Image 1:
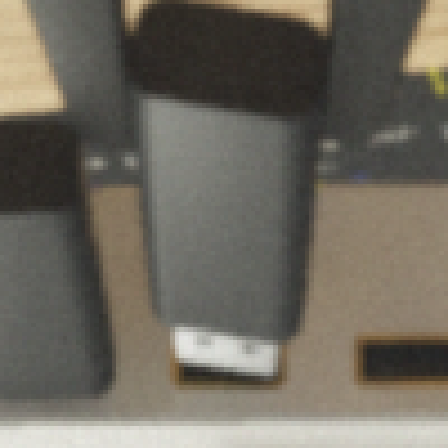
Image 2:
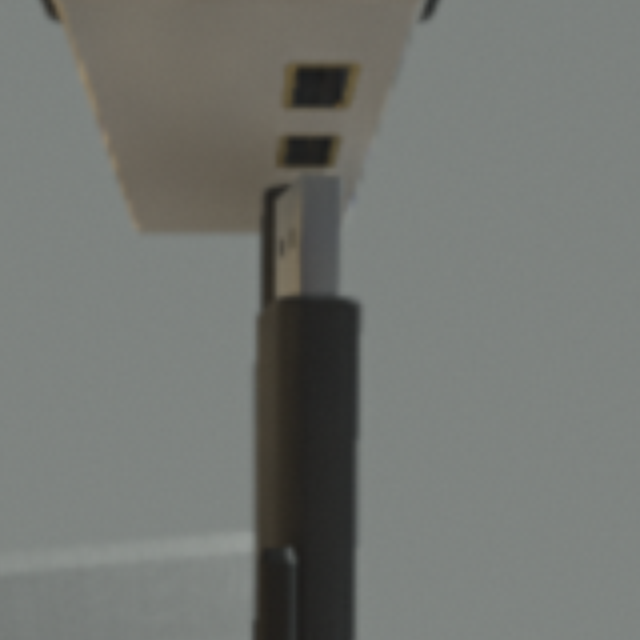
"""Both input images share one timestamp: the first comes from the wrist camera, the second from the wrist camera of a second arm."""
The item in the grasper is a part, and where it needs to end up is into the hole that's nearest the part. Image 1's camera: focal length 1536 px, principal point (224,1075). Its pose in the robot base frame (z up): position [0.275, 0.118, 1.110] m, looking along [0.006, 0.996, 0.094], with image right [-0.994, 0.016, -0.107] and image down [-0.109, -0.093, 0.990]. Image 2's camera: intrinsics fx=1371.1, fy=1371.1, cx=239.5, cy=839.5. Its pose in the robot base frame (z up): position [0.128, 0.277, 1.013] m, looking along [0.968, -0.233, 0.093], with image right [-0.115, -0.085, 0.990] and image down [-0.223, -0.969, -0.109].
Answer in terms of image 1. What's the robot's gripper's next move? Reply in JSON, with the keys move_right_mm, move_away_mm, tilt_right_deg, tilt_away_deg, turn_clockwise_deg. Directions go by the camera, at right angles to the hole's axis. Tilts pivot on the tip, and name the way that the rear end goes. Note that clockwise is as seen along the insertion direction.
{"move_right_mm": -0.1, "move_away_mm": 0.0, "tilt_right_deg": 0, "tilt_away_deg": 0, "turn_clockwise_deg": -10}
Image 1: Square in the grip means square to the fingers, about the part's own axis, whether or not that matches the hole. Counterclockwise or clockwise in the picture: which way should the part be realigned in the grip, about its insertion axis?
counterclockwise
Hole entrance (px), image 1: (228,362)
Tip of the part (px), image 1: (229,349)
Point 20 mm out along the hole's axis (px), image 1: (227,279)
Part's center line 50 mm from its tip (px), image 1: (227,82)
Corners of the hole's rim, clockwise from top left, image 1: (177,343), (279,342), (279,382), (178,383)
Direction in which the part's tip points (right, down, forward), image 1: [0.01, -0.01, 1.00]
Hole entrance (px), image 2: (307,151)
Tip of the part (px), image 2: (307,187)
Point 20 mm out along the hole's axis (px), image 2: (305,349)
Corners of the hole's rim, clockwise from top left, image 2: (287,135), (334,135), (327,166), (283,166)
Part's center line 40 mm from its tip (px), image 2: (303,567)
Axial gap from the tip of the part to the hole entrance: 4 mm
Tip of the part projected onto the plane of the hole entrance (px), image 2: (308,151)
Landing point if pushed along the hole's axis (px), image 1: (229,362)
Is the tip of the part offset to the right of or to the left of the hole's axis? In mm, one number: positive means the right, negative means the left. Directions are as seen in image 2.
0
